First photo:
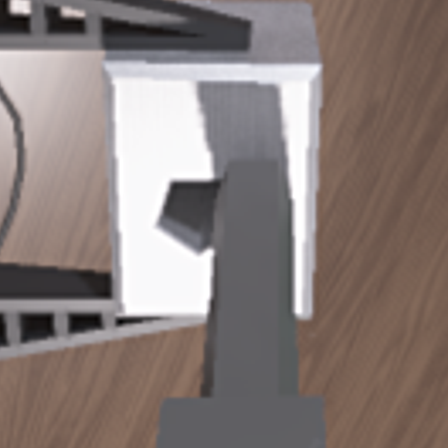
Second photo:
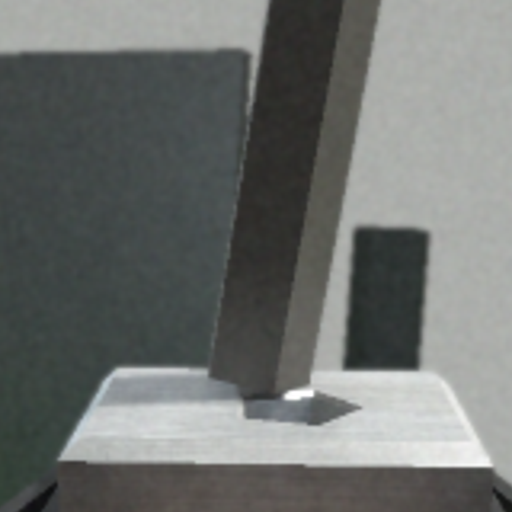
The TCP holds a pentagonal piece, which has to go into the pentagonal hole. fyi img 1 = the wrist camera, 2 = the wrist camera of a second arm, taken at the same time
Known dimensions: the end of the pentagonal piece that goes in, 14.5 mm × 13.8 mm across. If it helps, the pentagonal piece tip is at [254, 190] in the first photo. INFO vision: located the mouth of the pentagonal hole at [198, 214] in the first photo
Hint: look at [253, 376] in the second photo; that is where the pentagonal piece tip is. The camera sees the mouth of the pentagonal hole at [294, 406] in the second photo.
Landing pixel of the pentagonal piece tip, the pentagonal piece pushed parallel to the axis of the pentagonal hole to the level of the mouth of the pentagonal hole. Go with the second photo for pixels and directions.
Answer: [253, 385]
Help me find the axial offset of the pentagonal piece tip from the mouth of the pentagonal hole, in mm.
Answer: 1.3 mm
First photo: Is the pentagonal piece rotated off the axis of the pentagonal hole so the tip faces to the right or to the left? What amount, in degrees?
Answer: Right, 1 degree
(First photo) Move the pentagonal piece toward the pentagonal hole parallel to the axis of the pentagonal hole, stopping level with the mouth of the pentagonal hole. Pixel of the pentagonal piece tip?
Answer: [254, 187]
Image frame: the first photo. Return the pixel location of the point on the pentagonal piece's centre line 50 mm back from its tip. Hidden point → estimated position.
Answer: [249, 364]
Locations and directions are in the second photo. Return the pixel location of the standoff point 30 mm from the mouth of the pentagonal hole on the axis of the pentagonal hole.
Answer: [298, 166]
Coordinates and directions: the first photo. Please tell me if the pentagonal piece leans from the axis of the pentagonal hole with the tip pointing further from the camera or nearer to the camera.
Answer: Nearer
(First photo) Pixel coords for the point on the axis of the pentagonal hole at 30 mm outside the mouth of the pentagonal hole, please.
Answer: [191, 287]
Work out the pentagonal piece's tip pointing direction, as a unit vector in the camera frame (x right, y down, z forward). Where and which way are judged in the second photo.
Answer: [-0.17, 0.95, 0.26]
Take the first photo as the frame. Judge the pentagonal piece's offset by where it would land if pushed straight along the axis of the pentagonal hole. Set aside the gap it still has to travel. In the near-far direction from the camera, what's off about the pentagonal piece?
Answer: It's too near the camera.
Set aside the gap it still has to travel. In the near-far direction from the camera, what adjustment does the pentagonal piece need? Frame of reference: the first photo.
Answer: Move it farther from the camera.
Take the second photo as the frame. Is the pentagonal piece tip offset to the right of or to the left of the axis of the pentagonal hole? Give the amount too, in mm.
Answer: Left, 5.3 mm
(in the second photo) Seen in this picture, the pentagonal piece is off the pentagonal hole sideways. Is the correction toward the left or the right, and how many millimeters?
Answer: Toward the right, 5.3 mm
